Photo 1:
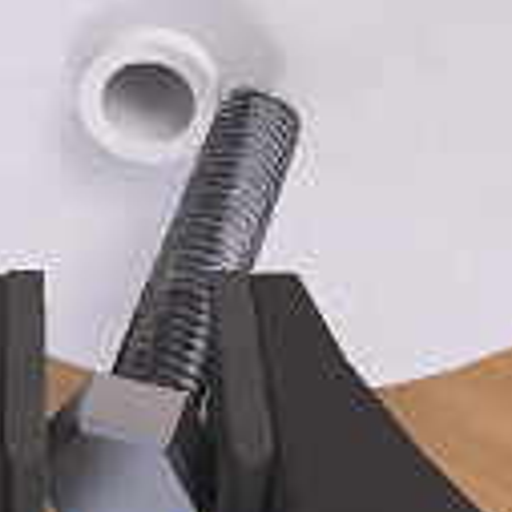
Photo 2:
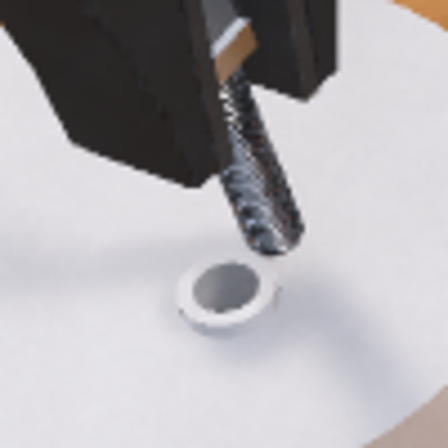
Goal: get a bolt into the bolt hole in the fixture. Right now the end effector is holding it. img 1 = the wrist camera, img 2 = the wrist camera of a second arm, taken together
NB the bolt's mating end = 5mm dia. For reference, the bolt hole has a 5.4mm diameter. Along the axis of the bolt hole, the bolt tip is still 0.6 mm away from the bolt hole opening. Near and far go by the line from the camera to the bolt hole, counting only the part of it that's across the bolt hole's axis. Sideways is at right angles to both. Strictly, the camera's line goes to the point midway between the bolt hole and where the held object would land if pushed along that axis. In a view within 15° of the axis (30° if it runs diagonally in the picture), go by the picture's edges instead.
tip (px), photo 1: [259, 119]
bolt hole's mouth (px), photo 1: [148, 102]
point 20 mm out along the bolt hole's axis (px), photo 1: [109, 314]
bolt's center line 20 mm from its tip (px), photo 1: [170, 353]
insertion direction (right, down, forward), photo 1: [0.11, -0.40, 0.91]
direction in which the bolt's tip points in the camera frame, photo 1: [0.27, -0.45, 0.85]
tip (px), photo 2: [274, 232]
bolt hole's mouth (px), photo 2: [226, 287]
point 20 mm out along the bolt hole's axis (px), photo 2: [172, 114]
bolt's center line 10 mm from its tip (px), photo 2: [247, 166]
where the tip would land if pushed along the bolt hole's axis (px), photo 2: [276, 237]
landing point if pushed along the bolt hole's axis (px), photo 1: [260, 114]

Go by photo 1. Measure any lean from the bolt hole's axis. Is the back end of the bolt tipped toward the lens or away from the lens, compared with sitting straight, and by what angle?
Away from the lens, 6°

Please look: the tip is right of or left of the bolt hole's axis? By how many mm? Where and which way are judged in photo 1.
6.3 mm right

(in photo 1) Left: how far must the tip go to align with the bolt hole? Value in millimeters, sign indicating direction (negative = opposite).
6.3

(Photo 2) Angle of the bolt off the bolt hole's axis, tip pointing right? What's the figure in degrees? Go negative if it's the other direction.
4

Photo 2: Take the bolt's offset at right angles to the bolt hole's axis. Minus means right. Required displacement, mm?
4.9 mm

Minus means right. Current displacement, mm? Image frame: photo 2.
-4.9 mm
